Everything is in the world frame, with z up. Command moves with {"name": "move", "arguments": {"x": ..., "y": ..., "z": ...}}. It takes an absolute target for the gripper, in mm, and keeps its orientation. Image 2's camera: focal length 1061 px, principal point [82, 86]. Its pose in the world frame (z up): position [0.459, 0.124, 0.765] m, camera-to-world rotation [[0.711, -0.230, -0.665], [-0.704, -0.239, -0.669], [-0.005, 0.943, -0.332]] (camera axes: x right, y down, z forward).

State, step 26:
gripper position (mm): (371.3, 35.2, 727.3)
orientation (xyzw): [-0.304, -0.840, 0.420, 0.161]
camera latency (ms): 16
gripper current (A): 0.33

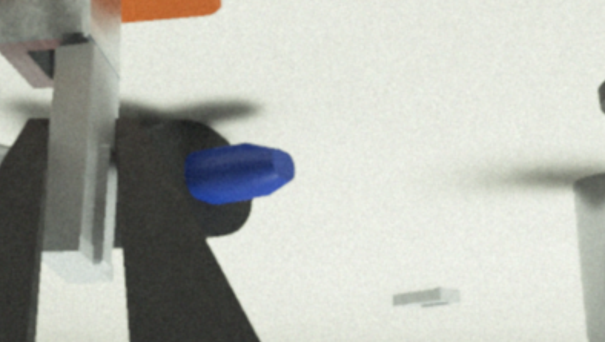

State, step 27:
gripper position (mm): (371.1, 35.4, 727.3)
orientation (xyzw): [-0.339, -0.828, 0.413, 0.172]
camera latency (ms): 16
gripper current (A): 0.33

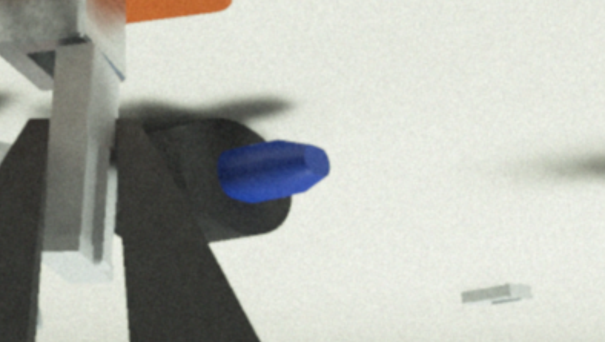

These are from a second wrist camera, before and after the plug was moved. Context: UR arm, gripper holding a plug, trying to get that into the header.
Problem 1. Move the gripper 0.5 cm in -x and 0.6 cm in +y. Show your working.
Now at (371.1, 35.4, 727.3)
Move by (-5.0, 6.0, 0.0)
x: 371.1 - 5.0 = 366.1
y: 35.4 + 6.0 = 41.4
z: 727.3 + 0.0 = 727.3
Answer: {"name": "move", "arguments": {"x": 366.1, "y": 41.4, "z": 727.3}}
